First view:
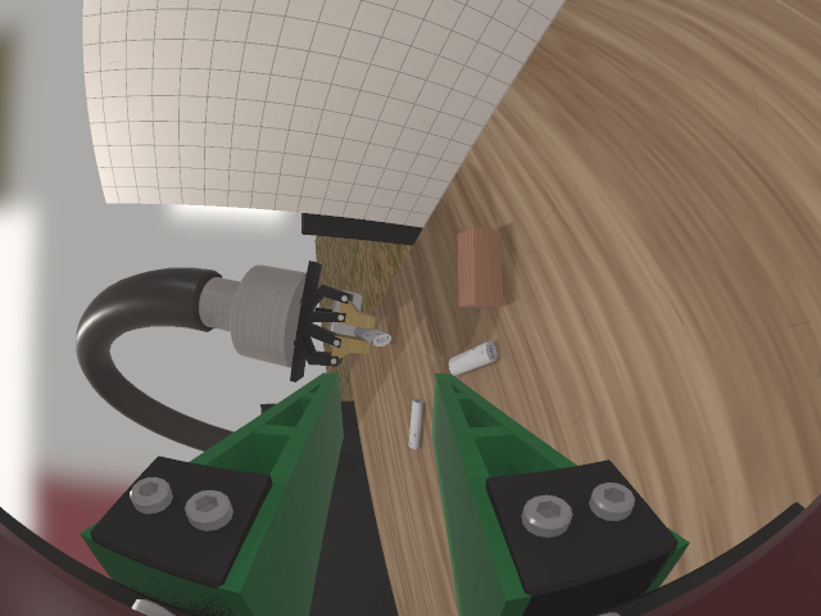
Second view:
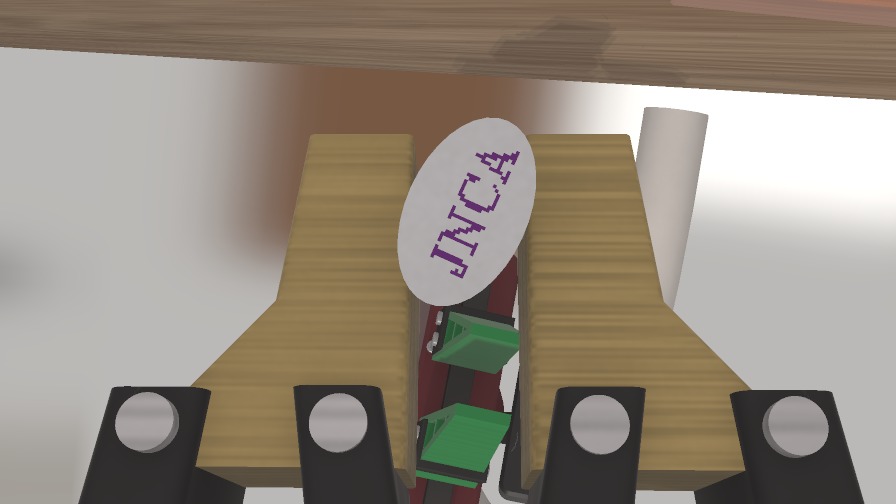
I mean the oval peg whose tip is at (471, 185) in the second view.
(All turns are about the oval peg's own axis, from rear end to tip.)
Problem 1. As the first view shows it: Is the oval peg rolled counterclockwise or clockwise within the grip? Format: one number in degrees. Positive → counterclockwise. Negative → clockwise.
24
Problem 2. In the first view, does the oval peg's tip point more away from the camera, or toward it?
Toward
